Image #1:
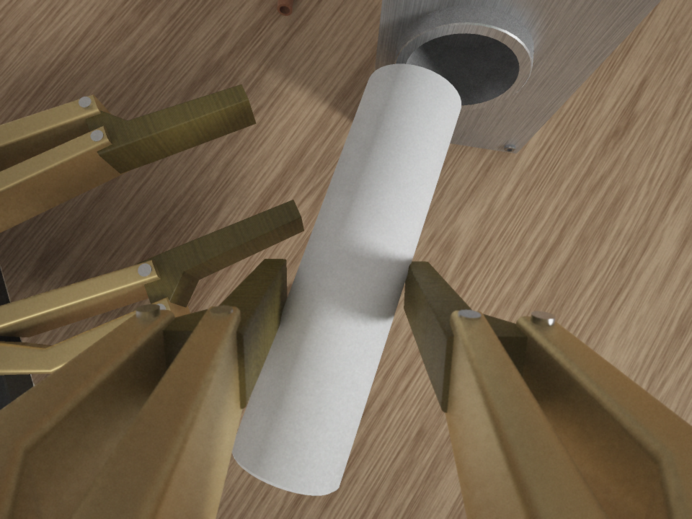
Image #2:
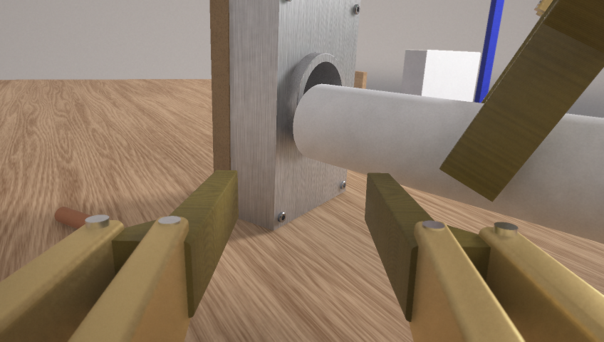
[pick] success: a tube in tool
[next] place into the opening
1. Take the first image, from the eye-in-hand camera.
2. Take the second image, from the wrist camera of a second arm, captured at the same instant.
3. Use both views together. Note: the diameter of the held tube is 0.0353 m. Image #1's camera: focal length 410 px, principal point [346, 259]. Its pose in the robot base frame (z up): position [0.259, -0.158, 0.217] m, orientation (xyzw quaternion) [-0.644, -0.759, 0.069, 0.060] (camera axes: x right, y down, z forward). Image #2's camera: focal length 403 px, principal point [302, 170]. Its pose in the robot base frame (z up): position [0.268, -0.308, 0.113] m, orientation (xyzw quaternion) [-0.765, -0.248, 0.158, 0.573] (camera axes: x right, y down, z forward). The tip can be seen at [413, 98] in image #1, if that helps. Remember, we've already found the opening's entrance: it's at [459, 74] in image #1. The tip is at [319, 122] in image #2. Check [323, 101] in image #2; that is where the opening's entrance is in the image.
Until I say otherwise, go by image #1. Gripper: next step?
Swing the tube's tail end 10° to the right, pivoting on its tip. Shift the tube 15.1 mm to the right and 5.8 mm nearer to the camera. Then push it straight in.
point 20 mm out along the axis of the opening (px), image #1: [453, 126]
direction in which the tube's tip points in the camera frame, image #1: [0.33, -0.93, 0.17]
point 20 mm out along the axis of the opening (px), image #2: [359, 106]
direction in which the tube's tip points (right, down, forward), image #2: [-0.72, -0.23, 0.65]
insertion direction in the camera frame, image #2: [-0.83, -0.20, 0.52]
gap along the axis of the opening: 6.9 mm
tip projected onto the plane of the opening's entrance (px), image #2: [307, 120]
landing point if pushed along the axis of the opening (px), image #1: [415, 81]
